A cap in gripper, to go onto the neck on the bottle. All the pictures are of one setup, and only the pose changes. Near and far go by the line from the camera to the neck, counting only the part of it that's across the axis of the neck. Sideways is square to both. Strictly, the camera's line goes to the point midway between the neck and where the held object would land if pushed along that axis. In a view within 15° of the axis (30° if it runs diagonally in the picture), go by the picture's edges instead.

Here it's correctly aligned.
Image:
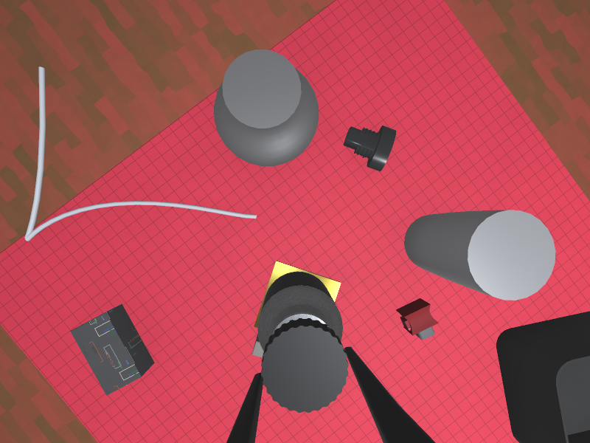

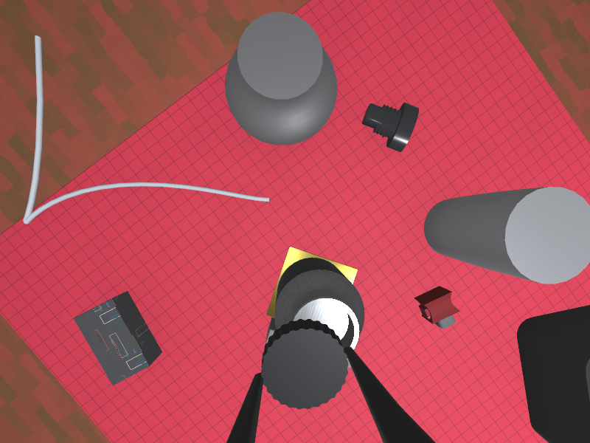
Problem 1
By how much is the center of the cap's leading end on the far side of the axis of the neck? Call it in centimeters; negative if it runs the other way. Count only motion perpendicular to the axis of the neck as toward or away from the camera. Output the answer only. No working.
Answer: 1.22

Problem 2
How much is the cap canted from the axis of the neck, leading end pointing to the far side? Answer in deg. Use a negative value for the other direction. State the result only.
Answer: -5
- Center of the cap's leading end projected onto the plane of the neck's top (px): [303, 353]

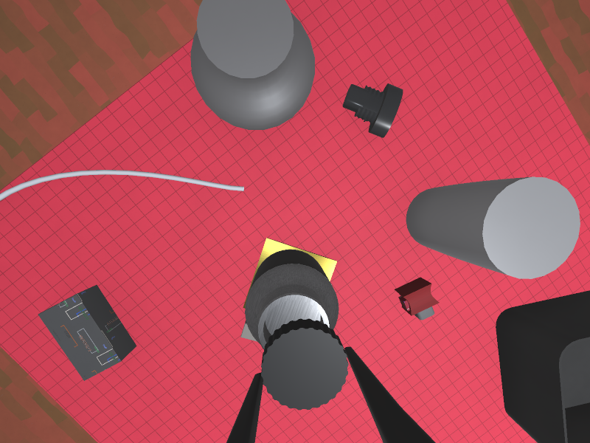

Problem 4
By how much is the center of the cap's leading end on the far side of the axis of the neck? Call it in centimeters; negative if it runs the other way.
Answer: 2.23

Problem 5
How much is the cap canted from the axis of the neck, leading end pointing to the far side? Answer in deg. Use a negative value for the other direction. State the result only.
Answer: 0
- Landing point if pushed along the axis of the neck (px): [303, 357]

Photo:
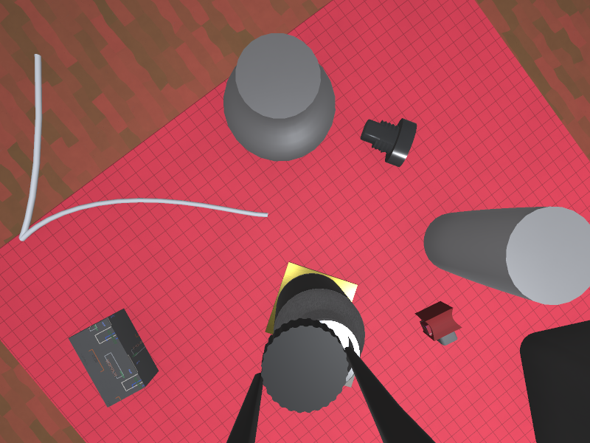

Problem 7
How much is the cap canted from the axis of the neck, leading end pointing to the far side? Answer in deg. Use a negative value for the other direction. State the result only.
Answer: 0
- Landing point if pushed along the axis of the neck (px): [303, 358]

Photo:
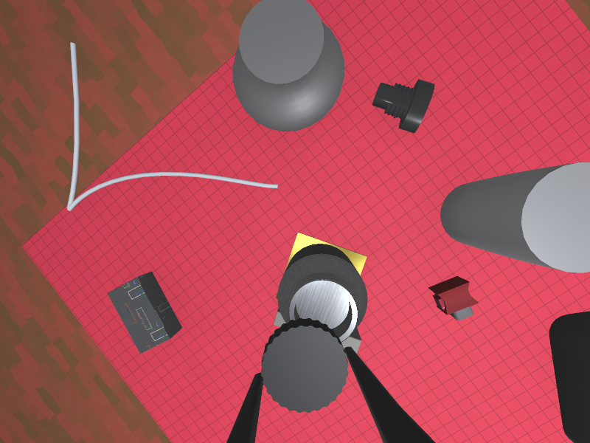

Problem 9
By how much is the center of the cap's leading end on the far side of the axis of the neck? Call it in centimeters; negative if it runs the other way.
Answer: 2.95

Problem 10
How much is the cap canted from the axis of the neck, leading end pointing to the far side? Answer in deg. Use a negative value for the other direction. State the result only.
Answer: 3
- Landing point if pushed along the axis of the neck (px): [304, 350]

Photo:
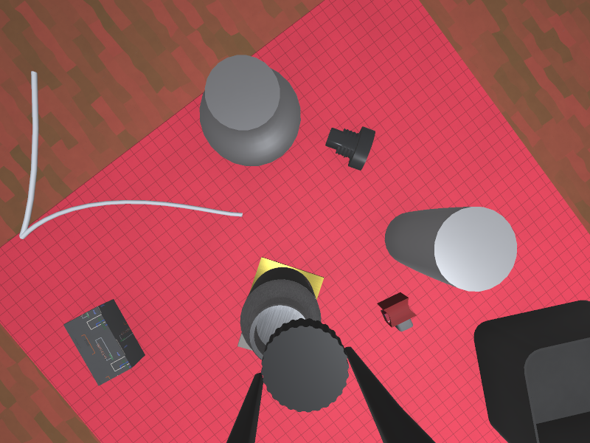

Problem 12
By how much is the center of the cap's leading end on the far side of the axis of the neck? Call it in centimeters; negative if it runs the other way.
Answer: 0.28

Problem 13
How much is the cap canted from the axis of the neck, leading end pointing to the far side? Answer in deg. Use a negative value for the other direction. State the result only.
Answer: 0
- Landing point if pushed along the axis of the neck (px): [302, 337]

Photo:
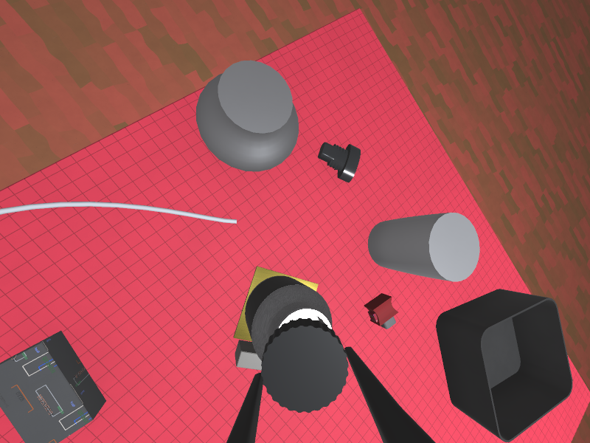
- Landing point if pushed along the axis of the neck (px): [295, 346]

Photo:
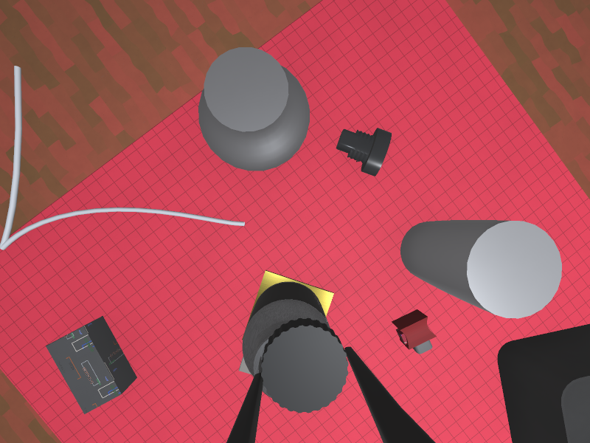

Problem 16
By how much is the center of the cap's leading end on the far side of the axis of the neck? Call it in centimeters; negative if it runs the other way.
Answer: -0.75

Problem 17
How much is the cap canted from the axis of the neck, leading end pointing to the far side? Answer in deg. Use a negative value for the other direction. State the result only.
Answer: 0
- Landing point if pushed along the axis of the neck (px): [303, 355]
